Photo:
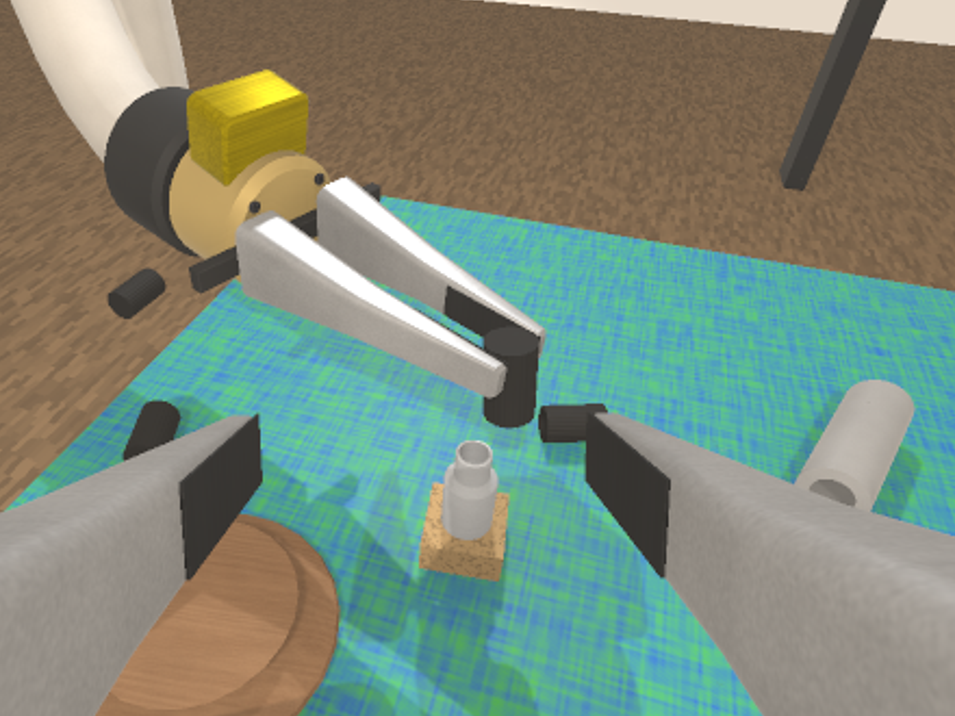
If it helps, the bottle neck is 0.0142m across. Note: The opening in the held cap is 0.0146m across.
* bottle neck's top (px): (474, 452)
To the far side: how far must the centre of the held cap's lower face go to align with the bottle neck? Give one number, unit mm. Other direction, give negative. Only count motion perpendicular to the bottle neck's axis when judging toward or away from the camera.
-5.3
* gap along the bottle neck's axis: 18.6 mm
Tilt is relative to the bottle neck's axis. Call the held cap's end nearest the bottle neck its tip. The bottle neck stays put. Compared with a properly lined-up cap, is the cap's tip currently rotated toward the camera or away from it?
The tip is rotated 5° toward the camera.
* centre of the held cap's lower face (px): (508, 412)
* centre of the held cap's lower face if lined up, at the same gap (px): (478, 417)
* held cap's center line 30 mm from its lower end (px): (511, 342)
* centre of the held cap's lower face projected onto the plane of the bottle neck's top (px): (503, 447)
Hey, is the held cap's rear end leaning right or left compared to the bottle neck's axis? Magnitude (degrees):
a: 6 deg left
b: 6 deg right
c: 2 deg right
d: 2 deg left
a
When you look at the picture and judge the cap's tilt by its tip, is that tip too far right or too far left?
The tip is too far right.
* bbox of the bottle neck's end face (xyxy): [455, 439, 493, 466]
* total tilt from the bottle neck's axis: 7 deg
